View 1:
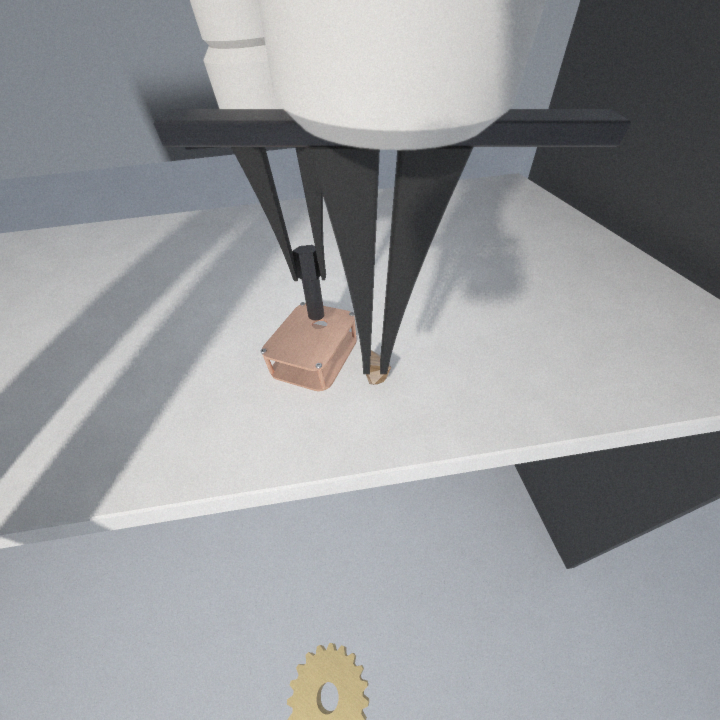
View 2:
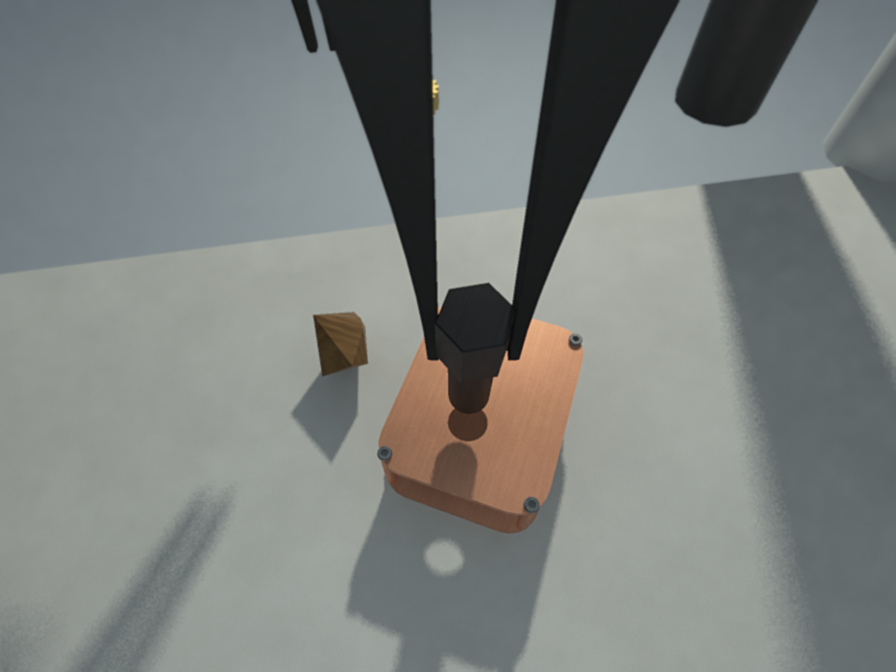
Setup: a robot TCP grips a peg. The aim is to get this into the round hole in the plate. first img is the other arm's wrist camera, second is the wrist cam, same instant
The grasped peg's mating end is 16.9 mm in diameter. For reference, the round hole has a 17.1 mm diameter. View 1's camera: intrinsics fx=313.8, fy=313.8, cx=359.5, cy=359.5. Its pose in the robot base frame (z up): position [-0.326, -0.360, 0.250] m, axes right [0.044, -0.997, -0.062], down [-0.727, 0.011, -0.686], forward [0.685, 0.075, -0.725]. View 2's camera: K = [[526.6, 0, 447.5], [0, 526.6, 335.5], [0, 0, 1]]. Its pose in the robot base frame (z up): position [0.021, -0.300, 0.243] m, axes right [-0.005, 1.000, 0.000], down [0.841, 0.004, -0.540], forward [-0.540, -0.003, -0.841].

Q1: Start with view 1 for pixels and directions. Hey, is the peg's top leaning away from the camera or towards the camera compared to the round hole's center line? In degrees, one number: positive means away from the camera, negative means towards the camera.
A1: 7.1
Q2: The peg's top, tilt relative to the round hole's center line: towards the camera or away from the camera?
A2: Away
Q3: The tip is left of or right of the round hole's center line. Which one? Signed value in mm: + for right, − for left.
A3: -1.6
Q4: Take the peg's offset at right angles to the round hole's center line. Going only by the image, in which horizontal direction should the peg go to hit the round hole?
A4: Rightward
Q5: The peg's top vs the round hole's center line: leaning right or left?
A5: Right
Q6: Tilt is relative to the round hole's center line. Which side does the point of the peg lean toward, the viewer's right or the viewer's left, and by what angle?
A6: The viewer's left, 2.2°
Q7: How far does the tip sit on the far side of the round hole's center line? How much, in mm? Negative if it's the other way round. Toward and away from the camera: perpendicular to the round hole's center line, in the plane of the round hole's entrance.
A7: -5.8
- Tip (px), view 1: (316,317)
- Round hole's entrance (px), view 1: (319,323)
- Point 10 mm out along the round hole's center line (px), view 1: (318,316)
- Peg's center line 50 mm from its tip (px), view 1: (309,271)
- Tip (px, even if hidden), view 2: (468,395)
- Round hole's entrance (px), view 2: (467,422)
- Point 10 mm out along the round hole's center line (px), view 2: (468,412)
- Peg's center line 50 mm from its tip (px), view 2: (473,345)
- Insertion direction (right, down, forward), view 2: [0.00, 0.54, 0.84]
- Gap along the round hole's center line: 13.6 mm
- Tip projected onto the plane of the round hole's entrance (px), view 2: (467,409)
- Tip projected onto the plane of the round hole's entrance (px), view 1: (318,327)
